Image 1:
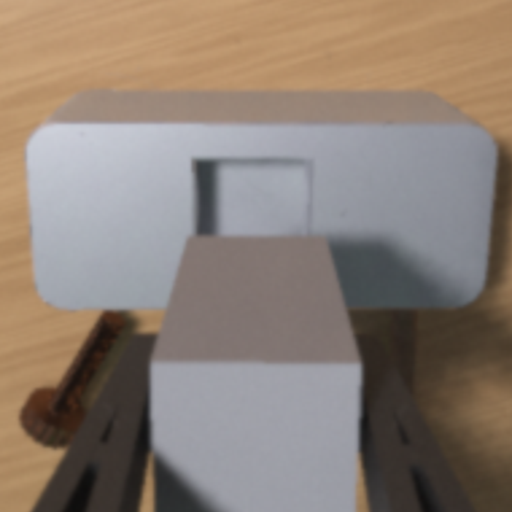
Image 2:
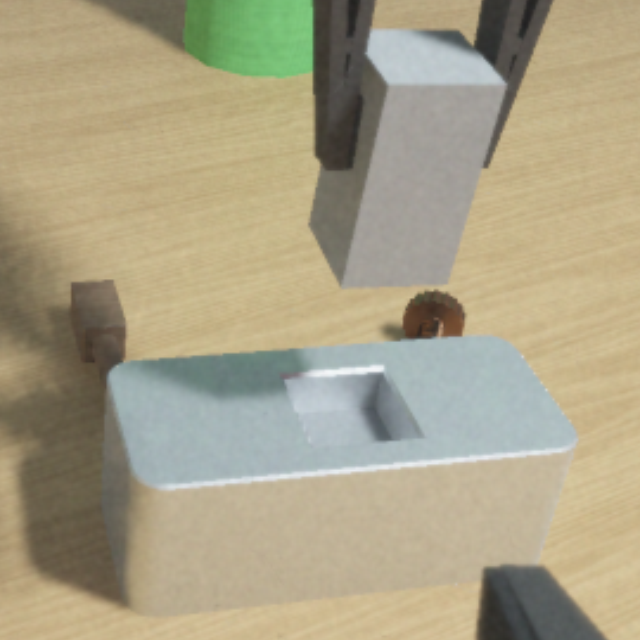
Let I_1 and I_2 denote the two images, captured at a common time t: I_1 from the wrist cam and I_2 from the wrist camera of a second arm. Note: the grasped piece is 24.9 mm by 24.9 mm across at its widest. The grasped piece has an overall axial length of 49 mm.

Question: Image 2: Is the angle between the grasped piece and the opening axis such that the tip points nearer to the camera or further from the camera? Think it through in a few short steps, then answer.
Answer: Tip at (376,254)
30 mm back along its center line: (405,138)
If it were straight, that would be at (398,134)
The difference has a component of 1.9 px nearer to the camera
At about 2.05 px/mm, that's 1.9 / 2.05 = 0.9 mm
Its rear end leans asin(0.9 / 30) = 2° that way, so its tip points further from the camera
Answer: further
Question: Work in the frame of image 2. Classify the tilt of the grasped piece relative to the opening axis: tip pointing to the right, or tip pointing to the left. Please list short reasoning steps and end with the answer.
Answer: Tip at (376,254)
30 mm back along its center line: (405,138)
If it were straight, that would be at (398,134)
The difference has a component of 7.3 px to the right
At about 4.78 px/mm, that's 7.3 / 4.78 = 1.5 mm
Its rear end leans asin(1.5 / 30) = 3° that way, so its tip points to the left
Answer: left
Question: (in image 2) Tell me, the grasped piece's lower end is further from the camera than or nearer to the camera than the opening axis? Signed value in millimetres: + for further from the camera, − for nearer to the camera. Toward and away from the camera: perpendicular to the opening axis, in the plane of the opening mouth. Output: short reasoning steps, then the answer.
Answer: Image 2: tip at (376,254), opening at (350,405)
Image 1: tip at (256,300), opening at (252,215)
Let g be the gap along the axis, d the offset away from image 2's camera, and s the offset to the right in image 2
s ≈ -0.5 mm
In image 2 it looks 34.6 mm out along the axis: 0.79 g + 0.62 d = 34.6
In image 1 it looks 15.6 mm out along the axis: 0.33 g + 0.82 d - 0.46 s = 15.6
Solving: g = 42.5 mm, d = 1.6 mm
Answer: 1.6
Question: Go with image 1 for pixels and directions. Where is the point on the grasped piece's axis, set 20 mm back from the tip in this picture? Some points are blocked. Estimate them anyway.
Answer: (255,349)
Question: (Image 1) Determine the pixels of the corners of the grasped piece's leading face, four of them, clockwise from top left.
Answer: (187,235), (325,236), (322,363), (189,362)
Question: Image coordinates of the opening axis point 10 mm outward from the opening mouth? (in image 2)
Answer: (356,372)
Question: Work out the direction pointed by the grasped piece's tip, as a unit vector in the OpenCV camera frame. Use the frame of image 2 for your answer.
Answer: [-0.10, 0.80, 0.59]
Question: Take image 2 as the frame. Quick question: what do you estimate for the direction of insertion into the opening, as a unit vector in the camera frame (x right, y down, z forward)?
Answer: [-0.06, 0.83, 0.56]
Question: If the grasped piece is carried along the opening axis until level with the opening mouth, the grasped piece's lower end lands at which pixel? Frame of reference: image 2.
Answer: (348,400)
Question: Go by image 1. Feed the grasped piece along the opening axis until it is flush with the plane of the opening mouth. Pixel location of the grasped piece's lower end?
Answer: (251,222)
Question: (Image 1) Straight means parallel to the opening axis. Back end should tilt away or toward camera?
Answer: away
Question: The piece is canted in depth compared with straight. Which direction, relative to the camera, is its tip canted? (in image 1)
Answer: Away from the camera
